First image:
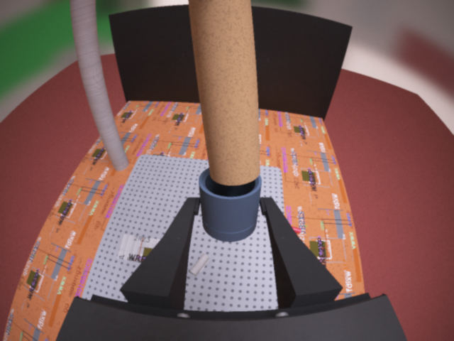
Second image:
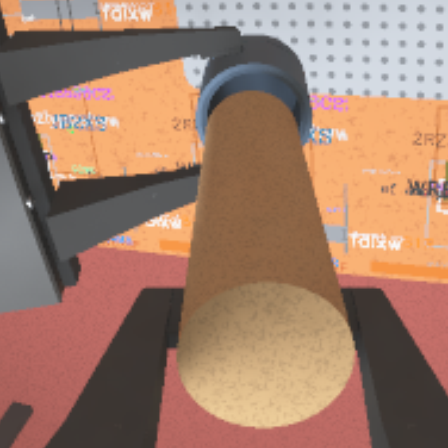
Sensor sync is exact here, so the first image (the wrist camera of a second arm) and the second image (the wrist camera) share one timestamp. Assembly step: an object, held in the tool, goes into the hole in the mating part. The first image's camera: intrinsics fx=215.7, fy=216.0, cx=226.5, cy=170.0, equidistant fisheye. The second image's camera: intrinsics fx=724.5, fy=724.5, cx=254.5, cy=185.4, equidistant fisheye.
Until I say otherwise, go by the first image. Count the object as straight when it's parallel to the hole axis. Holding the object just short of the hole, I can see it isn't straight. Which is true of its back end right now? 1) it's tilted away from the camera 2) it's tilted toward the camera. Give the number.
1

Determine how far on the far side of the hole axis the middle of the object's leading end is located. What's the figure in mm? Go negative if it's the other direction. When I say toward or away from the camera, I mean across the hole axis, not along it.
-1.2

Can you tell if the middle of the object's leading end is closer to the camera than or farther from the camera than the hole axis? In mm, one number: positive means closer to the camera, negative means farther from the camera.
1.2

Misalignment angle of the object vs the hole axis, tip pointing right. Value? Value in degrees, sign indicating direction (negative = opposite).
6

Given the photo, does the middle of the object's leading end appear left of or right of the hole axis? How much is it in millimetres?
2.9 mm right

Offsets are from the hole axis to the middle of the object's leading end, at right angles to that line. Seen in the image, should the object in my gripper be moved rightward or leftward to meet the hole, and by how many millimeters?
Leftward, 2.9 mm

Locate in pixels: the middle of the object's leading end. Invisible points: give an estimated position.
(235, 171)

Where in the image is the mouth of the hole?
(230, 178)

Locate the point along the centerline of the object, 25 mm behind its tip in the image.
(231, 132)

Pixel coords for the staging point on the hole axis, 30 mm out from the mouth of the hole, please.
(230, 134)

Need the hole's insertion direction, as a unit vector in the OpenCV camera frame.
[-0.01, 0.85, 0.53]

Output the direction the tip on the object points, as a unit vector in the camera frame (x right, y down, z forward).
[0.09, 0.87, 0.49]

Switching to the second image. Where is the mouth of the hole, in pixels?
(254, 119)

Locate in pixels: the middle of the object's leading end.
(251, 135)

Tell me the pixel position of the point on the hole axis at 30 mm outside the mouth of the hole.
(254, 156)

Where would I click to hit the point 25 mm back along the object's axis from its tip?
(253, 159)

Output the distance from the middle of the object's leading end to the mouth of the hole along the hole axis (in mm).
6.3

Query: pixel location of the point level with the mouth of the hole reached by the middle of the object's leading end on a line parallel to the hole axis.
(251, 127)

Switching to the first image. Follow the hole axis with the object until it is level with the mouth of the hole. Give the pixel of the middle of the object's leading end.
(234, 180)
